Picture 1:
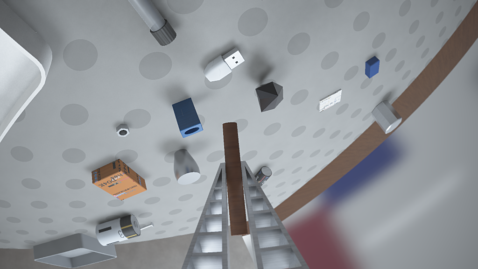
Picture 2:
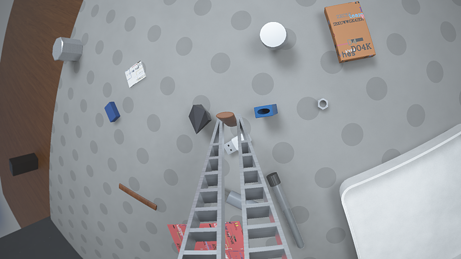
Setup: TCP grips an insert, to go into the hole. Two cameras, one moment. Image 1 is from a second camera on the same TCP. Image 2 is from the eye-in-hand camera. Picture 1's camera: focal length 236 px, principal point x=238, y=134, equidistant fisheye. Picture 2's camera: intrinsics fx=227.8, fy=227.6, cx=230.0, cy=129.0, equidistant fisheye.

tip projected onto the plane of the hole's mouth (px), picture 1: x=224, y=112
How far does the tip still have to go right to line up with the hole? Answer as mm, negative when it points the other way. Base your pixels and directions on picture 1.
-26.8
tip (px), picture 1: x=229, y=123
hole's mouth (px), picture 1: x=191, y=130
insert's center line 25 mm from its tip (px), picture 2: x=230, y=122
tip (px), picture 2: x=232, y=124
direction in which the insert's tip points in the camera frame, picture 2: [0.07, 0.05, 1.00]
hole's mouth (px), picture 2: x=263, y=111
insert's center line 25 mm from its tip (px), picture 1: x=232, y=157
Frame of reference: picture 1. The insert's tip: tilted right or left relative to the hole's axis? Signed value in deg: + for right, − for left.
18
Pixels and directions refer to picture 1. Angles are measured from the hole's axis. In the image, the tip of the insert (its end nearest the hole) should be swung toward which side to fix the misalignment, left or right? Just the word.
left
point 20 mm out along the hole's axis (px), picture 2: x=258, y=113
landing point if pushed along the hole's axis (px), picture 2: x=236, y=123
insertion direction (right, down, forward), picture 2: [0.34, -0.14, 0.93]
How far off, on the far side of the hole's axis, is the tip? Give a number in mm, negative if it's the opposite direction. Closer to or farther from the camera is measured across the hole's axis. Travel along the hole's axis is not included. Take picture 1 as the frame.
-5.3
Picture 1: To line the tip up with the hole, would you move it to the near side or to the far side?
far side
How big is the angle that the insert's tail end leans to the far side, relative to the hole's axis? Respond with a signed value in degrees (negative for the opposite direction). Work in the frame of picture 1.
8
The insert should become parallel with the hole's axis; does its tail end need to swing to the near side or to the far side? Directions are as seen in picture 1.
near side
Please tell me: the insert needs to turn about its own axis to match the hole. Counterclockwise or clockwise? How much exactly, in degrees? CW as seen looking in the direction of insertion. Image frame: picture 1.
2° counterclockwise
